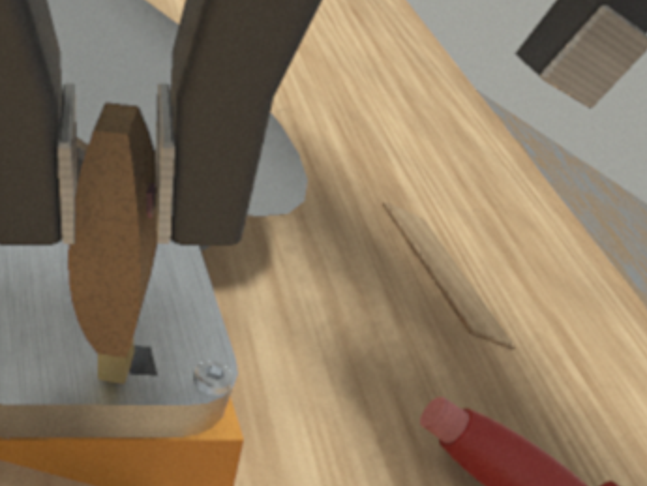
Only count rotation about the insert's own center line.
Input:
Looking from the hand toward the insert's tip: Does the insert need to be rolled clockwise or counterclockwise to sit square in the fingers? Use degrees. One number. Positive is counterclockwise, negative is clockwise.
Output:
12
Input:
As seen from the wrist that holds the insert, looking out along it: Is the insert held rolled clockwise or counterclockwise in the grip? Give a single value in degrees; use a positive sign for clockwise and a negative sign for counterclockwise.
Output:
12
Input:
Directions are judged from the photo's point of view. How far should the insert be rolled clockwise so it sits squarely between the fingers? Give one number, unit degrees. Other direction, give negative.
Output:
-12
